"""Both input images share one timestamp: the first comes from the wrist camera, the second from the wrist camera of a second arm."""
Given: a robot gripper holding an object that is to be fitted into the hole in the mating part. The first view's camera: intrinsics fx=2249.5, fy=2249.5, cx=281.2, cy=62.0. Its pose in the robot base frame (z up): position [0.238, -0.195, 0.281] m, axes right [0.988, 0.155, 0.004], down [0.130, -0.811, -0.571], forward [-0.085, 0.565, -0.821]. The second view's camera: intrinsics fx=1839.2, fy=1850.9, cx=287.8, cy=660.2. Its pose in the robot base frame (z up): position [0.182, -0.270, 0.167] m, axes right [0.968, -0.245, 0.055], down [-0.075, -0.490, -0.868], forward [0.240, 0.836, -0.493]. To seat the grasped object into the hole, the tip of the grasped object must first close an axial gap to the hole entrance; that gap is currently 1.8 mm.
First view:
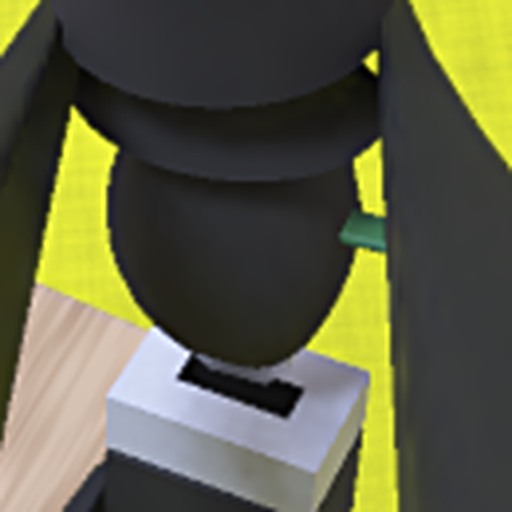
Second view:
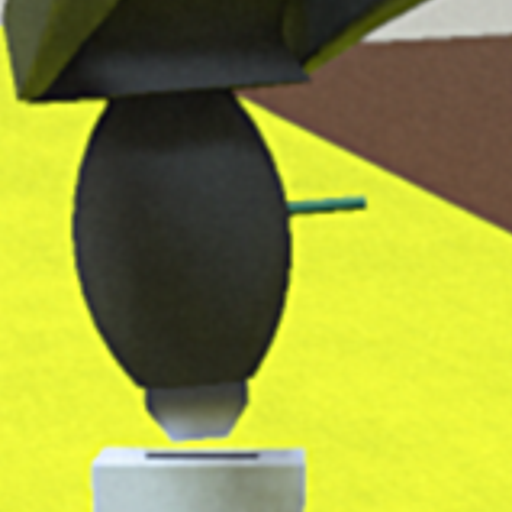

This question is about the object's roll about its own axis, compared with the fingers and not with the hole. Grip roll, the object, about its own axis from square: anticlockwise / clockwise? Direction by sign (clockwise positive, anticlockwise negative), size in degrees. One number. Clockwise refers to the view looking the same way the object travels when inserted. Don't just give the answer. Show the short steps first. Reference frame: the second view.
Across its leading end, its midline runs from (173, 441) to (228, 436)
Square in the fingers, that would run from (175, 442) to (226, 435)
So it's rolled about 21° clockwise
Final answer: 21
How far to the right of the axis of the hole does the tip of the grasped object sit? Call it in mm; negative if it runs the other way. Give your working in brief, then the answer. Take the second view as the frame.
Leading end at (201, 438), hole at (201, 456)
Gap along the axis ≈ 1.8 mm
Pushed straight in, it lands at (201, 456)
Its miss has a component of 0.6 px to the left
Scale that way ≈ 9.86 px/mm
Offset = 0.6 / 9.86 = 0.1 mm
Final answer: -0.1
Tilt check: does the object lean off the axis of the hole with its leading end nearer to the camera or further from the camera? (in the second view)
Further
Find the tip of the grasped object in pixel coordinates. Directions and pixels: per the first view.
(241, 369)
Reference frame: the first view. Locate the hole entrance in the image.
(240, 383)
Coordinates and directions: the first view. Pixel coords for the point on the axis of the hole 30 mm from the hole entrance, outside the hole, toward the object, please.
(260, 139)
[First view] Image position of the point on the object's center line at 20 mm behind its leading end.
(233, 211)
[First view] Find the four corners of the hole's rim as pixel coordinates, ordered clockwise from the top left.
(195, 350), (302, 389), (286, 417), (178, 378)
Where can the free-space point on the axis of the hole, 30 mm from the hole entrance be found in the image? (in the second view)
(198, 148)
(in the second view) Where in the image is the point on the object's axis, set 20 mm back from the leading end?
(182, 235)
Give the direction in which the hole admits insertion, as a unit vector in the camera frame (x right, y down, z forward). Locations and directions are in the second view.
[0.00, 0.97, 0.23]
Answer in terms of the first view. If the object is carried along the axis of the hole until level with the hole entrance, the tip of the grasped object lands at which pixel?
(240, 382)
